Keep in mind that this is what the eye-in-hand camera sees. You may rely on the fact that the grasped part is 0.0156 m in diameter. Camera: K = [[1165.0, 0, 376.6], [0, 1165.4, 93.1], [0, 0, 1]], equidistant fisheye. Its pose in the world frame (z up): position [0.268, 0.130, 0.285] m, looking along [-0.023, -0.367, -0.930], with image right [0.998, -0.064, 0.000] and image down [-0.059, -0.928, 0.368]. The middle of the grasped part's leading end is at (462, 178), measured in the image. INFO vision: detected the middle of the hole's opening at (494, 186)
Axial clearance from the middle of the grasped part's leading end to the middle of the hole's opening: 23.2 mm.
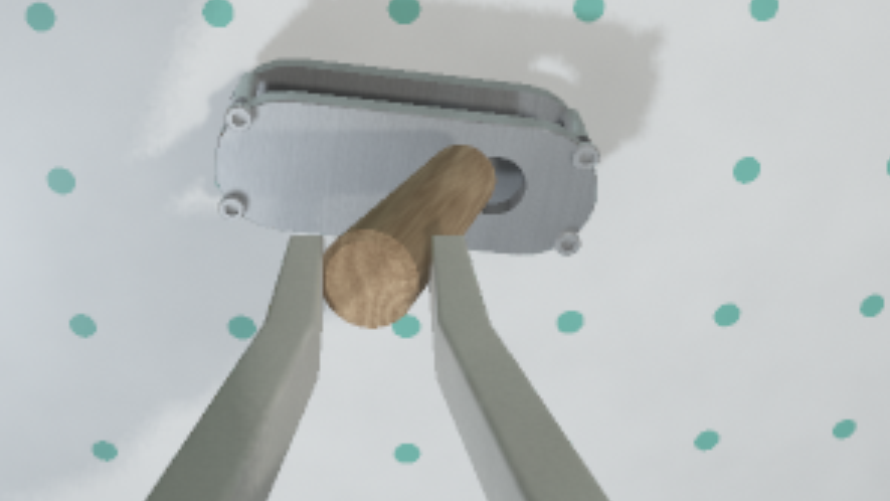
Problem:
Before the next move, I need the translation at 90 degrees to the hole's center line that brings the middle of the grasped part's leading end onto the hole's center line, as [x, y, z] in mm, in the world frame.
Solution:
[9.0, -14.1, 0.0]

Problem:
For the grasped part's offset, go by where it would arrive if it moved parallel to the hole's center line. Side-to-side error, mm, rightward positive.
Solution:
-7.0 mm

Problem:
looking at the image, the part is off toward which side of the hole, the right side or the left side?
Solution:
the left side

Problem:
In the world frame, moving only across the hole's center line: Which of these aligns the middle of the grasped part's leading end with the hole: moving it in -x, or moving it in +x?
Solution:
+x

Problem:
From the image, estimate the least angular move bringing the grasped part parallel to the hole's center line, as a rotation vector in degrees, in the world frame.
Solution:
[16, 13, 0]

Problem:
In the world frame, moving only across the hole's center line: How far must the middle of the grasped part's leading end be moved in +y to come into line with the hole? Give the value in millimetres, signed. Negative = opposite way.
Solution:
-14.1

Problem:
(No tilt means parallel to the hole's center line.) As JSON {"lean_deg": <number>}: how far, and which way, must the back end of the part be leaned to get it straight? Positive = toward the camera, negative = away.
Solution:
{"lean_deg": -17}

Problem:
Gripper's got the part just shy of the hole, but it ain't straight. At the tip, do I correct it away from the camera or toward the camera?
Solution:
Toward

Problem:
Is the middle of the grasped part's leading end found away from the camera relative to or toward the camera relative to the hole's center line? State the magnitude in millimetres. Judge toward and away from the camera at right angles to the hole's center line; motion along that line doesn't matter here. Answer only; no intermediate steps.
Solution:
15.2 mm toward

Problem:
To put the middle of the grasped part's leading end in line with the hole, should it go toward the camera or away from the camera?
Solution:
away
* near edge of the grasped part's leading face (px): (458, 150)
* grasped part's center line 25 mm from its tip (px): (441, 200)
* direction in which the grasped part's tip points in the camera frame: [0.24, -0.11, 0.97]
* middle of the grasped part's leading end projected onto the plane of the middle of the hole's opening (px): (455, 136)
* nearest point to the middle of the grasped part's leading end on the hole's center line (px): (503, 231)
